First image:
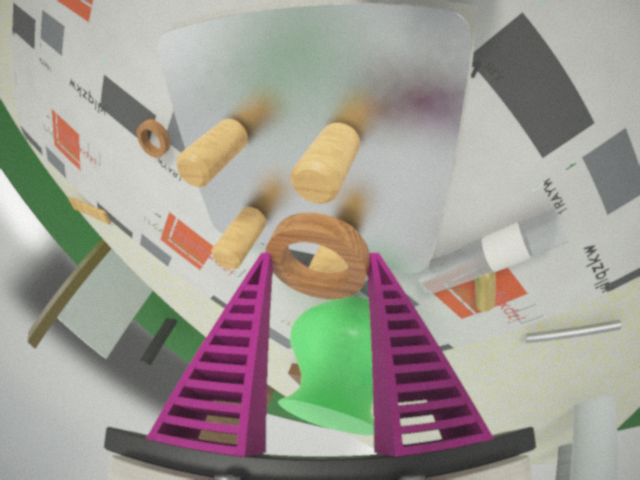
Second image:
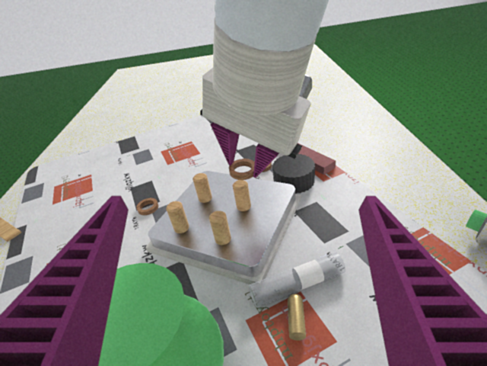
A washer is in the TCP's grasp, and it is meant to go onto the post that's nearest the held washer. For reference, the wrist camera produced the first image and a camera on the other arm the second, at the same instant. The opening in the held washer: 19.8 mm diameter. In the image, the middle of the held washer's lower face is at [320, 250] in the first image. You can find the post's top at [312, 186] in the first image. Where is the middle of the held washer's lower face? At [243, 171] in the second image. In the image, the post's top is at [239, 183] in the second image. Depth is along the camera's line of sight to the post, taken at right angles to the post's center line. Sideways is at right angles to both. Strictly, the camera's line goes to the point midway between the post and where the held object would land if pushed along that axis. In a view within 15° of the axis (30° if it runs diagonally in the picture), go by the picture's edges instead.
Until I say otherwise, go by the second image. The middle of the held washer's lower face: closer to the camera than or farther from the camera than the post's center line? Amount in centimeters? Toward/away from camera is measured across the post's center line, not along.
1.02 cm closer
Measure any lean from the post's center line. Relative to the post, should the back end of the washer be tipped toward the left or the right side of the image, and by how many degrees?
Toward the left side, 2.9 degrees
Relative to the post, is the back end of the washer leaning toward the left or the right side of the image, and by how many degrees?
Toward the right side, 2.9 degrees
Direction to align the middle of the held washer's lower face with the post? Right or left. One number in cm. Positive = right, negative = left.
-0.54
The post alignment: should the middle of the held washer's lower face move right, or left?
left
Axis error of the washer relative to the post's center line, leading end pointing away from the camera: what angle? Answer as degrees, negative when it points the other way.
2.0
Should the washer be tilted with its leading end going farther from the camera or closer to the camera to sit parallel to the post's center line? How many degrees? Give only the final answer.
2.0° closer
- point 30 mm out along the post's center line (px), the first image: [274, 249]
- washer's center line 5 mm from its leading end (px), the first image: [315, 263]
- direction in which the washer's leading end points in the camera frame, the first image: [0.26, -0.69, 0.67]
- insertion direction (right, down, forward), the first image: [0.32, -0.68, 0.66]
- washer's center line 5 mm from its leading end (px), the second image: [242, 167]
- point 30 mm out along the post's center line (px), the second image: [236, 160]
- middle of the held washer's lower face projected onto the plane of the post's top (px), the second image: [245, 188]
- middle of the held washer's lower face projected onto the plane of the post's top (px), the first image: [341, 205]
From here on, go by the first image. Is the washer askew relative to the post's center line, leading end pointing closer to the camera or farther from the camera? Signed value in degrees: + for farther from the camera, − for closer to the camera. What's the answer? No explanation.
1.3
